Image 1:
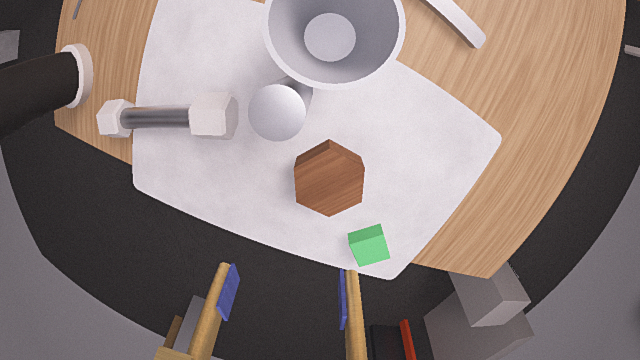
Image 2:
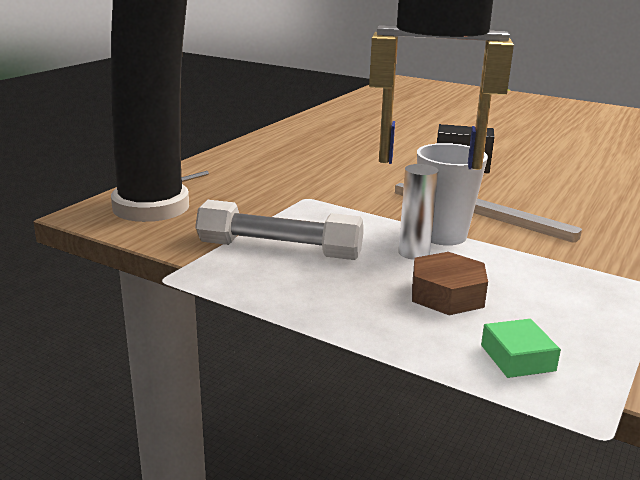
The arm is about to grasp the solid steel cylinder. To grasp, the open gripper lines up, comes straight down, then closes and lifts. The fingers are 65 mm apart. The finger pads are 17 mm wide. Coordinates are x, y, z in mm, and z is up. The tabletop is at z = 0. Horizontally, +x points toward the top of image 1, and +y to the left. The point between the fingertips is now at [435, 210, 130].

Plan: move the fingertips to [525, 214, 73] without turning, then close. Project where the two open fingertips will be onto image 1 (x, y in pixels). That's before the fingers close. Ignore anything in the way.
[234, 109] and [333, 108]

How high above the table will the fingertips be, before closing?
73 mm

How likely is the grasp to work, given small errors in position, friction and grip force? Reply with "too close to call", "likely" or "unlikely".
likely
